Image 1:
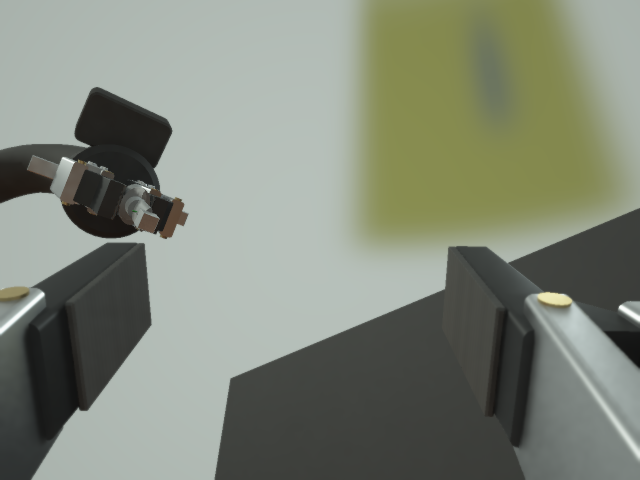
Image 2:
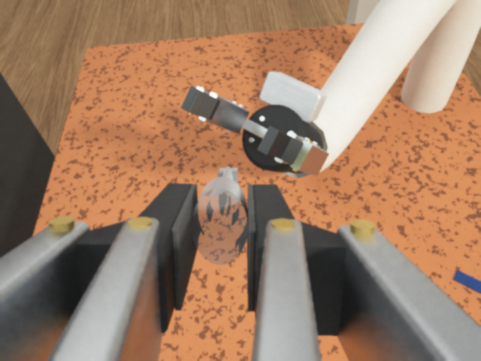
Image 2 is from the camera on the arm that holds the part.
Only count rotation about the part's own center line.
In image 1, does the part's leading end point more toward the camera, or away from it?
Toward
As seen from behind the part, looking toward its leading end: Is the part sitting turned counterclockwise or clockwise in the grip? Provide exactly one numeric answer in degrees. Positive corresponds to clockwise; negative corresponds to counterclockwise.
-1
